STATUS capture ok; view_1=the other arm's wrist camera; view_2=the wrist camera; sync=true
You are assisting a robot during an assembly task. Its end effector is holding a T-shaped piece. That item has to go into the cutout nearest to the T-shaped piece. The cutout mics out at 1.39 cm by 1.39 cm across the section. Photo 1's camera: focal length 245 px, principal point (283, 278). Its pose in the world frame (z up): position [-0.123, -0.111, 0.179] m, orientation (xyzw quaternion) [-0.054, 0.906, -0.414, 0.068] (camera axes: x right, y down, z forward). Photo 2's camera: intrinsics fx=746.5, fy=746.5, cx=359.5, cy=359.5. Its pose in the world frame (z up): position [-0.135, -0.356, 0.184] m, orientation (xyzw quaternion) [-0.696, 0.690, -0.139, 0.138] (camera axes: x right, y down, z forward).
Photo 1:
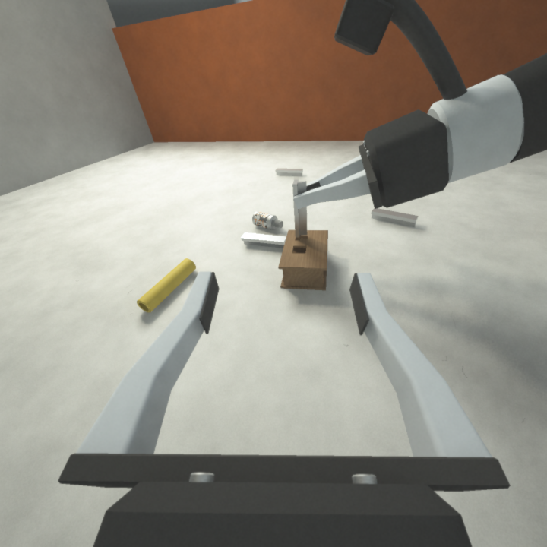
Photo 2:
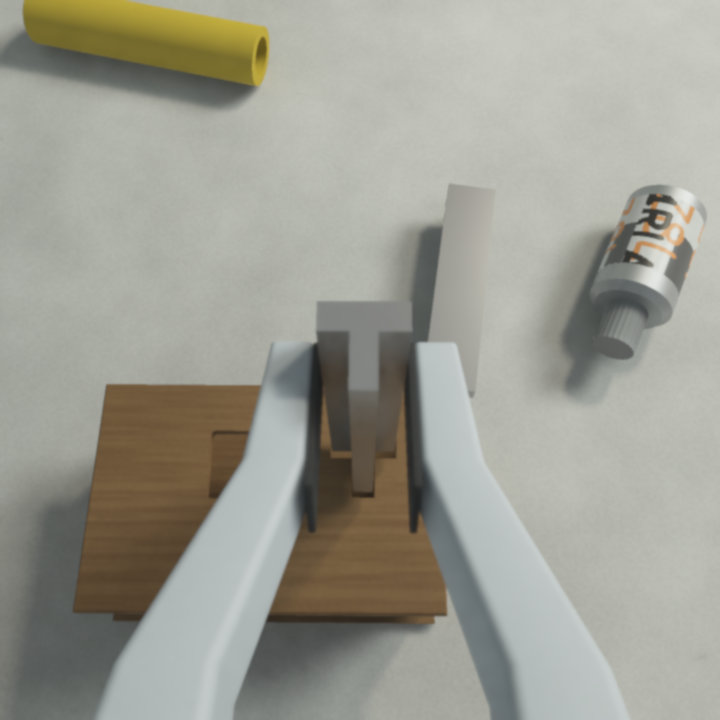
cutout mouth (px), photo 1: (301, 237)
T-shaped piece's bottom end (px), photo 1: (301, 234)
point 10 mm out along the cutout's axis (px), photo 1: (301, 229)
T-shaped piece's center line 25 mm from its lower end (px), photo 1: (300, 214)
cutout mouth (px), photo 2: (362, 465)
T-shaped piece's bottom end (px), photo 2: (363, 460)
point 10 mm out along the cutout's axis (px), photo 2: (363, 452)
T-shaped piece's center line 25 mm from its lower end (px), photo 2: (363, 423)
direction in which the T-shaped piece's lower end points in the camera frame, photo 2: [0.00, 0.38, 0.92]
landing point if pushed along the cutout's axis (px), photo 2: (363, 465)
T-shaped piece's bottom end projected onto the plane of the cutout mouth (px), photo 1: (301, 237)
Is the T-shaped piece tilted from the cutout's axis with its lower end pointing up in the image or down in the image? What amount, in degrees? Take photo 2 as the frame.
0 deg
